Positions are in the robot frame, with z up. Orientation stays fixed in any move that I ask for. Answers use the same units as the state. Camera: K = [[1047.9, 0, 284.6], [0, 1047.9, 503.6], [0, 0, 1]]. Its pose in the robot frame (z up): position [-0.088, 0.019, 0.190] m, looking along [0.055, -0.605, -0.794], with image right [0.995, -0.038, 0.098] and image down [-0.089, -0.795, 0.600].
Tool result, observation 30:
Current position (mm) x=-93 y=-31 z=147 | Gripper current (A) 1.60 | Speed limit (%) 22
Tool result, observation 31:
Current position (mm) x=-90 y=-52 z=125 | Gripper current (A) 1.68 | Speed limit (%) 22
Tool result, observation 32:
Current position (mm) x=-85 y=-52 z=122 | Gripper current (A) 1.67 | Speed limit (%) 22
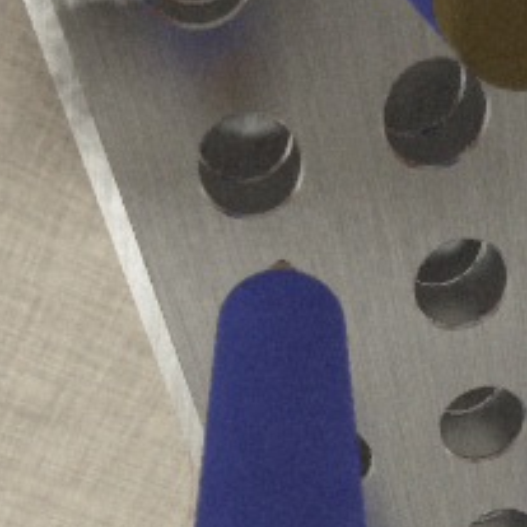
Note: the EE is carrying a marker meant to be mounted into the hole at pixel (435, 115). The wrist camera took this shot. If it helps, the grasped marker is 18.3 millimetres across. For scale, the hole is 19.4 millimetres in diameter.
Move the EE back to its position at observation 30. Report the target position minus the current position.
x=-8 y=21 z=25

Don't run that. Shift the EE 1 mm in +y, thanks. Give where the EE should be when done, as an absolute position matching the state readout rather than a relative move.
x=-85 y=-51 z=122

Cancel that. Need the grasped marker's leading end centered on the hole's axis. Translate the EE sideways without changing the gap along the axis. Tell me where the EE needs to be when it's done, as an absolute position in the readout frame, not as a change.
x=-52 y=-42 z=122
